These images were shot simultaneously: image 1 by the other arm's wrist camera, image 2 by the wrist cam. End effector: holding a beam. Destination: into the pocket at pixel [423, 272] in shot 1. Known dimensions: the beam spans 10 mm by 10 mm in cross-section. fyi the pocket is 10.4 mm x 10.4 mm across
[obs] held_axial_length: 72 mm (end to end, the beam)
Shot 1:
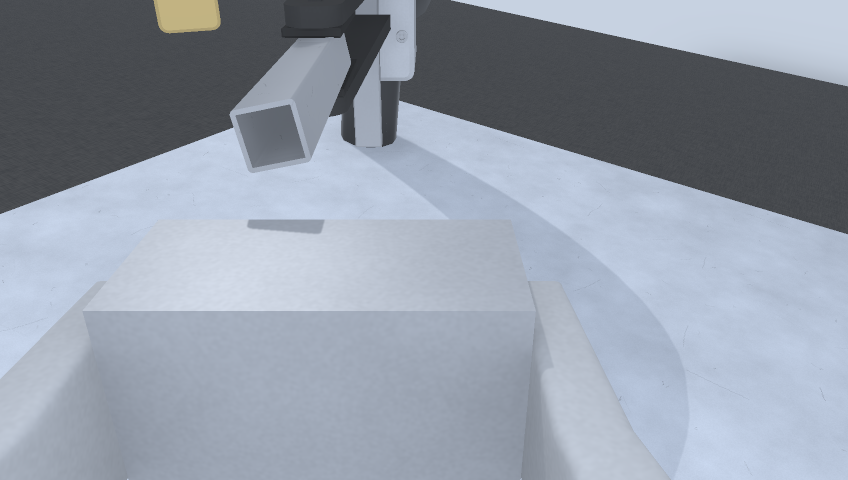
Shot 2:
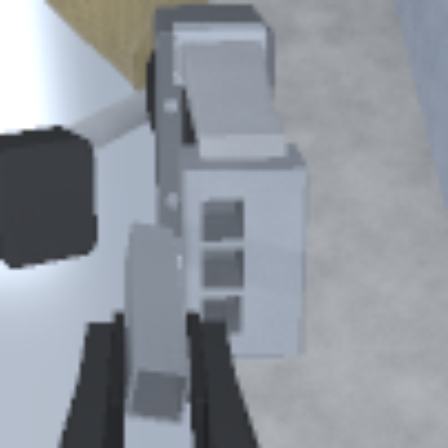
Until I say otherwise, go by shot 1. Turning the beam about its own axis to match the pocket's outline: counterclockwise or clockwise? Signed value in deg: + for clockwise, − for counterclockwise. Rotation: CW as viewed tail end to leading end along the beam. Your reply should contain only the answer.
-11.2
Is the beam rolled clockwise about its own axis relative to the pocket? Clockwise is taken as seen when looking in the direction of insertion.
yes
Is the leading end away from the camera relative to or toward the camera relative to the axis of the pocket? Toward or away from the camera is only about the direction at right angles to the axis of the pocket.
toward
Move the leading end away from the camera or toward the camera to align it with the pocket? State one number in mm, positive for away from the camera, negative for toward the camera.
+11.1
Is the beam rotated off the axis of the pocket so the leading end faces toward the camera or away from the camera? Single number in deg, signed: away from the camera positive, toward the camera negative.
-0.9
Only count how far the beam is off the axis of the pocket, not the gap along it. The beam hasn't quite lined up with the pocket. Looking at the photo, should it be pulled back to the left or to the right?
It should be pulled back to the right.
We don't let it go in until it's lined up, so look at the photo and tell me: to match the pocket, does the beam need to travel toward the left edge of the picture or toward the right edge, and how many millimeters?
Toward the right edge, 27.0 mm
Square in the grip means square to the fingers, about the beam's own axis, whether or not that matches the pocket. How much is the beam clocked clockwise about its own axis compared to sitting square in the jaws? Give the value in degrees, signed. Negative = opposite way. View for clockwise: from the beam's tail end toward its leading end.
+11.2
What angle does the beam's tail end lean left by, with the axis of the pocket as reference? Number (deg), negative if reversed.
+0.5
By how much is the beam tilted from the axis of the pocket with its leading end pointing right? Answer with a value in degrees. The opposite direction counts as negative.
+0.5
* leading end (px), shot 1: (270, 136)
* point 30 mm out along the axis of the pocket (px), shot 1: (423, 194)
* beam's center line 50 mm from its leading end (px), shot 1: (315, 67)
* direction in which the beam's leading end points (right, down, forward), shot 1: [0.01, 0.44, -0.90]
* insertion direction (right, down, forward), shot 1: [0.00, 0.45, -0.89]
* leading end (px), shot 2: (149, 245)
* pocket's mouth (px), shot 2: (221, 315)
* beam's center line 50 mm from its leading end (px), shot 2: (155, 337)
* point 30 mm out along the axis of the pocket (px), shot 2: (232, 373)
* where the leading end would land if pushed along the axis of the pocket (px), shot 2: (148, 231)
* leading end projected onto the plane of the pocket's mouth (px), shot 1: (257, 158)
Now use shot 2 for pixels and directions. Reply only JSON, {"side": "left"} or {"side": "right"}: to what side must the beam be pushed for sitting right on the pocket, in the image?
{"side": "right"}
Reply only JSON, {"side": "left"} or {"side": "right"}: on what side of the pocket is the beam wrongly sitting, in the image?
{"side": "left"}
